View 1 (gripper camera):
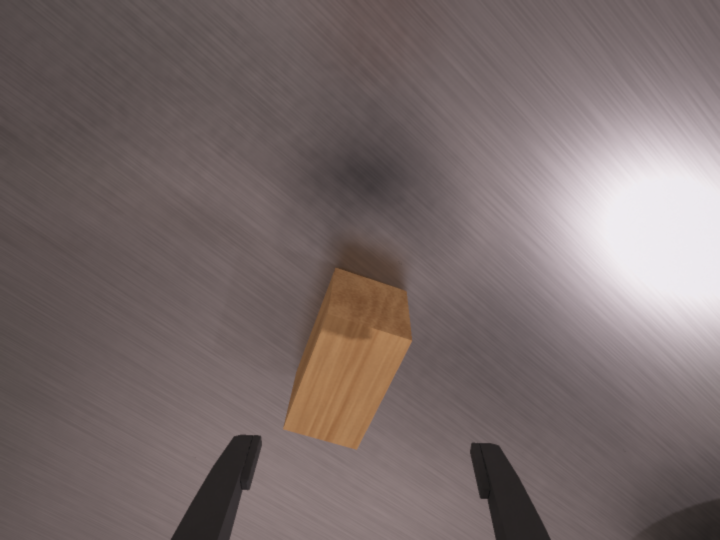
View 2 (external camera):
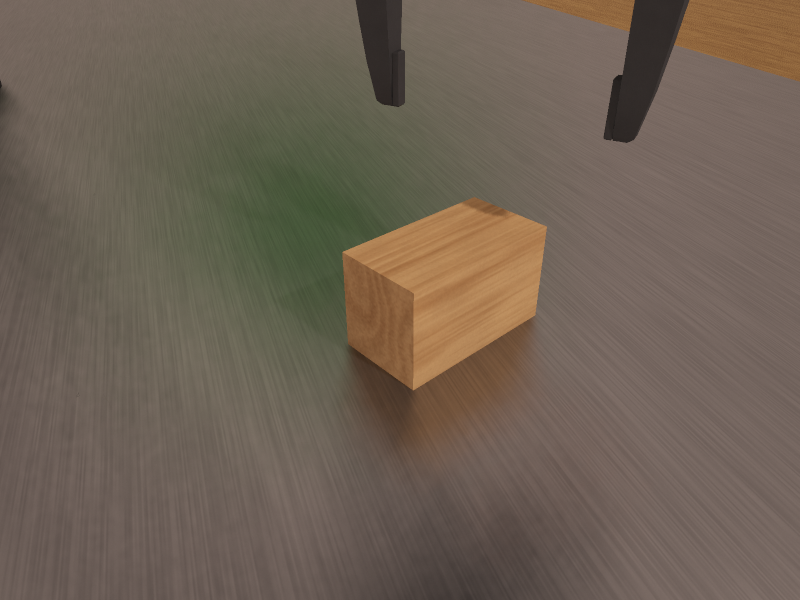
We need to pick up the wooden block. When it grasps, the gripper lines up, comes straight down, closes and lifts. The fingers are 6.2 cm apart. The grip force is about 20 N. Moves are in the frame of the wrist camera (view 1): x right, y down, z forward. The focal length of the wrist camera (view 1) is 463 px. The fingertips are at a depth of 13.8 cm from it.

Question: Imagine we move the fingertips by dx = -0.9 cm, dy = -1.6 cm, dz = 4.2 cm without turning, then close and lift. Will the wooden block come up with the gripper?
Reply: Yes
